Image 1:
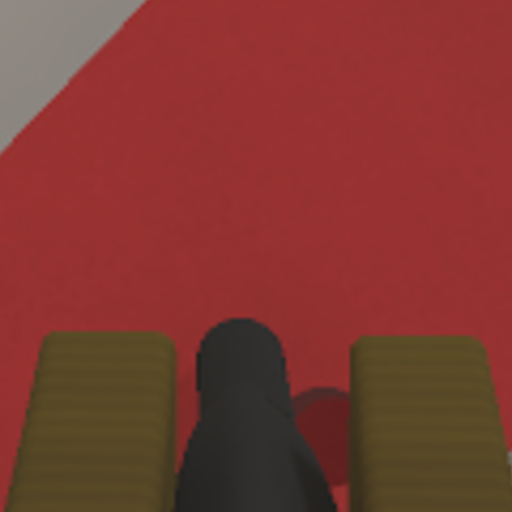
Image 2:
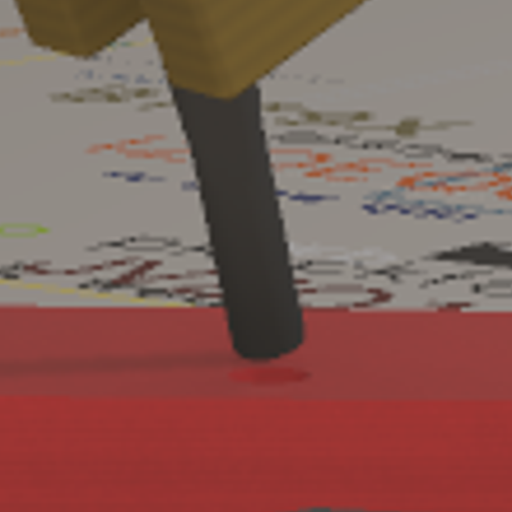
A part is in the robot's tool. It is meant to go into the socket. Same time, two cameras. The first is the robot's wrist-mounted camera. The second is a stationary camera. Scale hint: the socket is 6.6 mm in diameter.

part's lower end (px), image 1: [240, 360]
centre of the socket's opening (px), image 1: [324, 437]
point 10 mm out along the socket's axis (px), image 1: [316, 432]
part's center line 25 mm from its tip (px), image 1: [252, 482]
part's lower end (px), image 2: [269, 342]
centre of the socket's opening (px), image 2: [268, 375]
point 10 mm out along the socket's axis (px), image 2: [267, 248]
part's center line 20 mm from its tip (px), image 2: [222, 116]
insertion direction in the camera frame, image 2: [-0.02, 0.96, 0.28]
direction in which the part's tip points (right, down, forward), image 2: [0.14, 0.82, 0.56]
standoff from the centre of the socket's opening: 1.2 mm
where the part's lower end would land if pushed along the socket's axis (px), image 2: [269, 357]
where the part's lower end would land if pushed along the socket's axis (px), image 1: [241, 361]
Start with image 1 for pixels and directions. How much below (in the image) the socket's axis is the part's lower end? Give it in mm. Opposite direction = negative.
-4.9
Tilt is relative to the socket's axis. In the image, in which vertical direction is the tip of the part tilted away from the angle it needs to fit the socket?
Up
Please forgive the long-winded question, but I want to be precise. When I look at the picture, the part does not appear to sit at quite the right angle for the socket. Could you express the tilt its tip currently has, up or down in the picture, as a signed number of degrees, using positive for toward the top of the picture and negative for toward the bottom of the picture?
+19°
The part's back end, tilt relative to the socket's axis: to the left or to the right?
right
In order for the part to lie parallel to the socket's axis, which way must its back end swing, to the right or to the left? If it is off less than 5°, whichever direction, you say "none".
left
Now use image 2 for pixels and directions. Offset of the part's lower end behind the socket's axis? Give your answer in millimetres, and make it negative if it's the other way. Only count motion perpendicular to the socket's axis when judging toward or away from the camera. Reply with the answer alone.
7.4
